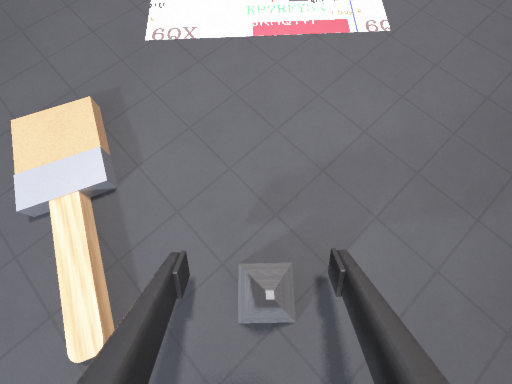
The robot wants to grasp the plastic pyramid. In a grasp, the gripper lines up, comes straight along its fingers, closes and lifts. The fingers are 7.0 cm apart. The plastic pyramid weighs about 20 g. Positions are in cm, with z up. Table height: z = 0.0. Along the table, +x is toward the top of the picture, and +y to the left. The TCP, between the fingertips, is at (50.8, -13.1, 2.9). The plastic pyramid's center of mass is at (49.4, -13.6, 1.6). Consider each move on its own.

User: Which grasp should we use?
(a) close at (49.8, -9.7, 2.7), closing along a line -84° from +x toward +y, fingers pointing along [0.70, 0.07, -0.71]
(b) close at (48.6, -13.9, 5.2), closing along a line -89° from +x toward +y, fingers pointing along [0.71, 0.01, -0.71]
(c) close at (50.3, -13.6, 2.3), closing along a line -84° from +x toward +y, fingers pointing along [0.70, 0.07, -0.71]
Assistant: (c)

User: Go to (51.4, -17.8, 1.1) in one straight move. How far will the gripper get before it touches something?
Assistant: About 2.8 cm

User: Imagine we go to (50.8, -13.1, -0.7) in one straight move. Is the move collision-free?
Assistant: No.

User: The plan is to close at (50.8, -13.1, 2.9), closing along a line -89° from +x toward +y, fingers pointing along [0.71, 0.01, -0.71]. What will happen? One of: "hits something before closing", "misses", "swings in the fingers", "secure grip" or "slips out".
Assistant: secure grip

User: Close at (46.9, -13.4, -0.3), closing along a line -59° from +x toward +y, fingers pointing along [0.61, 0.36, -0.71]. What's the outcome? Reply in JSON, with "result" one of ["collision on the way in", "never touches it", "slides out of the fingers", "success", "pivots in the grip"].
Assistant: {"result": "collision on the way in"}
